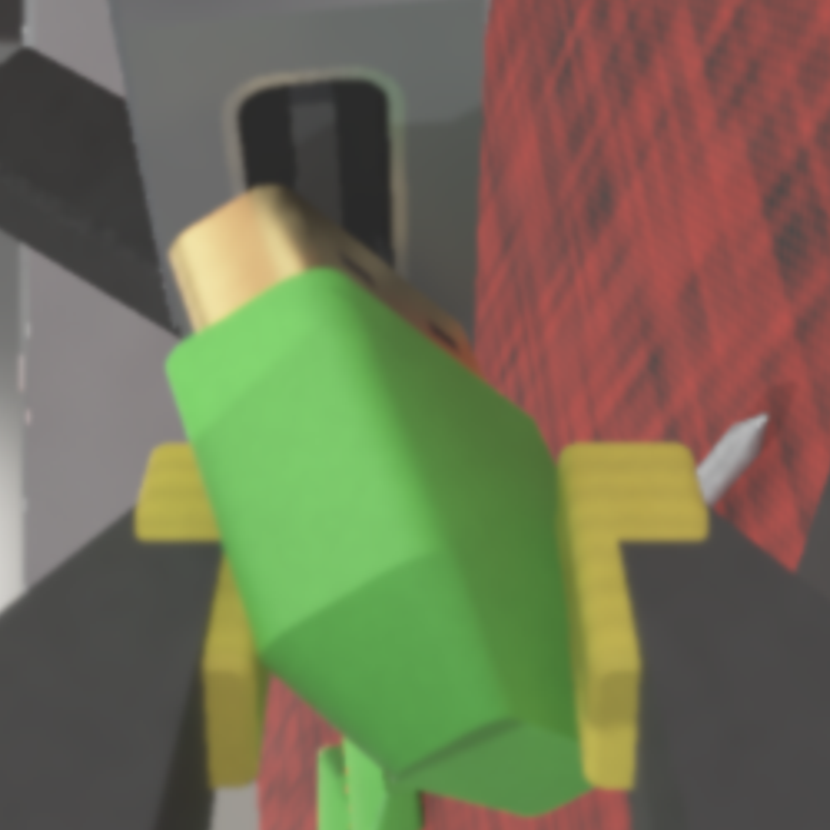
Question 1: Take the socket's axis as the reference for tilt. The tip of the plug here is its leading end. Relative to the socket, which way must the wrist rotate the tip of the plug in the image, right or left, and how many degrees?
Right, 13 degrees

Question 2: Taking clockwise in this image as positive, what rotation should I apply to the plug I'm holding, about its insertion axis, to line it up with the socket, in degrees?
+28°

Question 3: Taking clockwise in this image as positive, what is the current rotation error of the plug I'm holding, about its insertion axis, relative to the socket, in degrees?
-28°

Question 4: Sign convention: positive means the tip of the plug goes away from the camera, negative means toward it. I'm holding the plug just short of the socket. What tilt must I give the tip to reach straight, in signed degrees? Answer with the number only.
3

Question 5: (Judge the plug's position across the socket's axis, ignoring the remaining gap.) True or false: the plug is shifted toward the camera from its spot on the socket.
False

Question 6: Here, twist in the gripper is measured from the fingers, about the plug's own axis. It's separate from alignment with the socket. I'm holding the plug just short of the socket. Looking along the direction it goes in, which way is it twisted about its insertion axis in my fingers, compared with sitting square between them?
Counterclockwise
